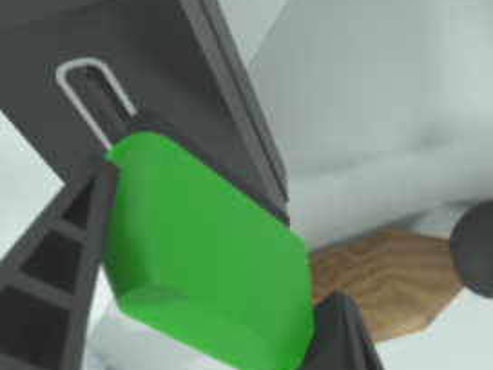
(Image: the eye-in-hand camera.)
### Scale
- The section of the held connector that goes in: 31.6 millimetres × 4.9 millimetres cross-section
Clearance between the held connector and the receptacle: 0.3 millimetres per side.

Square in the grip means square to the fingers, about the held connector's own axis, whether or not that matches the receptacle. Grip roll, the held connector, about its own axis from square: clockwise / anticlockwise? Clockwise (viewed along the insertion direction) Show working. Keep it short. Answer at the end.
Across its leading end, its midline runs from (202, 181) to (227, 166)
Square in the fingers, that would run from (205, 183) to (224, 164)
So it's rolled about 12° clockwise
=> Clockwise

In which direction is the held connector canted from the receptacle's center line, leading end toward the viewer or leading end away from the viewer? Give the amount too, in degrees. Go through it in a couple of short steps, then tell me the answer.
Leading end at (214, 174)
20 mm back along its center line: (215, 288)
If it were straight, that would be at (219, 293)
The difference has a component of 4.4 px toward the viewer
At about 3.76 px/mm, that's 4.4 / 3.76 = 1.2 mm
Its back end leans asin(1.2 / 20) = 3° that way, so its leading end points away from the viewer
=> 3 degrees away

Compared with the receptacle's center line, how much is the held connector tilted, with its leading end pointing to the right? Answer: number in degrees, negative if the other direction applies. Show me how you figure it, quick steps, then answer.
Leading end at (214, 174)
20 mm back along its center line: (215, 288)
If it were straight, that would be at (219, 293)
The difference has a component of 4.0 px to the left
At about 7.57 px/mm, that's 4.0 / 7.57 = 0.5 mm
Its back end leans asin(0.5 / 20) = 1° that way, so its leading end points to the right
=> 1

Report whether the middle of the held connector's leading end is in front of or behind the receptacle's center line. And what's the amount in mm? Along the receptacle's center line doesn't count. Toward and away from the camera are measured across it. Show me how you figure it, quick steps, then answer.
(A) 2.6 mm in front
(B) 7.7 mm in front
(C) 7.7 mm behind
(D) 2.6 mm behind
Leading end at (214, 174), receptacle at (129, 143)
Gap along the axis ≈ 7.6 mm
Pushed straight in, it lands at (213, 134)
Its miss has a component of 11.6 px toward the viewer
Scale that way ≈ 4.49 px/mm
Offset = 11.6 / 4.49 = 2.6 mm
=> A

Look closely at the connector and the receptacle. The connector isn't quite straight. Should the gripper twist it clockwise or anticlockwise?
clockwise

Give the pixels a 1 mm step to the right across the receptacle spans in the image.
6.7
